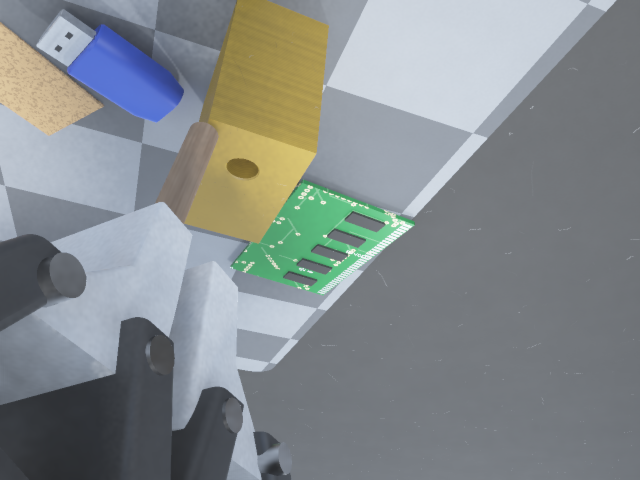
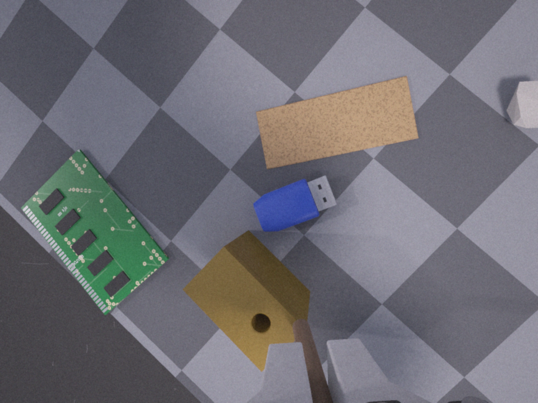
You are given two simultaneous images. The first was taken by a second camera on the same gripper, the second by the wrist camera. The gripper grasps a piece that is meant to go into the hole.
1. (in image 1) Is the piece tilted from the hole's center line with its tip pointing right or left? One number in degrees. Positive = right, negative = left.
+6.0
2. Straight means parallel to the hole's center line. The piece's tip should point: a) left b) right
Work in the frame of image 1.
a
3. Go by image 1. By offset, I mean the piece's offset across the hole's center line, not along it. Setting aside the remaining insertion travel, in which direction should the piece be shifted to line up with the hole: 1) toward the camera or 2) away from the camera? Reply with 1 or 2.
2
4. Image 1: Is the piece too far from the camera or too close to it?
Too close to the camera, by 11.2 mm.
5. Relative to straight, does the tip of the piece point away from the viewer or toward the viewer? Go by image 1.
away
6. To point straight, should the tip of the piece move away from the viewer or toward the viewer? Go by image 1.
toward
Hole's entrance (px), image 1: (242, 169)
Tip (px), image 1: (203, 133)
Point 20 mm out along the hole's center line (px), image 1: (228, 246)
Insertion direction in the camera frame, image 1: [0.07, -0.85, 0.52]
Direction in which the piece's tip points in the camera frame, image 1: [0.13, -0.75, 0.65]
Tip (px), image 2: (300, 327)
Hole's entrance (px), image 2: (260, 323)
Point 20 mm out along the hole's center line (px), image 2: (248, 351)
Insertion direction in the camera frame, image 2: [0.16, -0.05, 0.99]
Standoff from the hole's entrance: 2.0 mm
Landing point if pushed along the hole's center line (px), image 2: (301, 324)
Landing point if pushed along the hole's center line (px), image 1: (205, 126)
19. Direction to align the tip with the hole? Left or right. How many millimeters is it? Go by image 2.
Left, 13.9 mm
